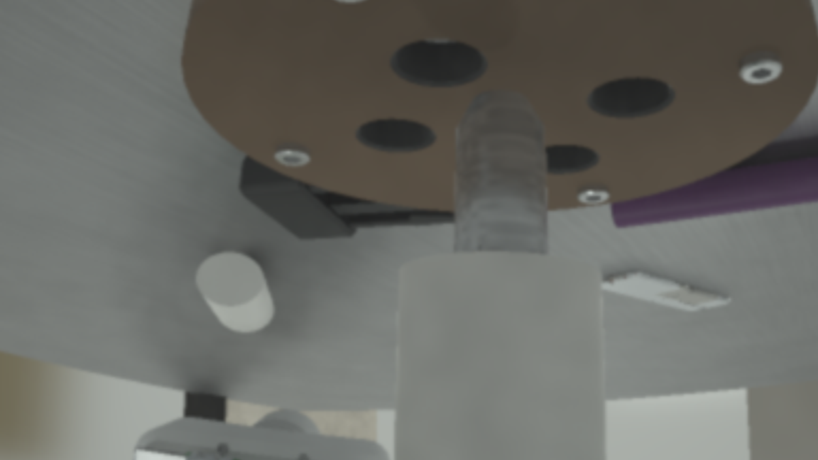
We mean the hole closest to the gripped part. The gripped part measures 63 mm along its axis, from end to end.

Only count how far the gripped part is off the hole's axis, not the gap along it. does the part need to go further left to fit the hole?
yes
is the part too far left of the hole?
no
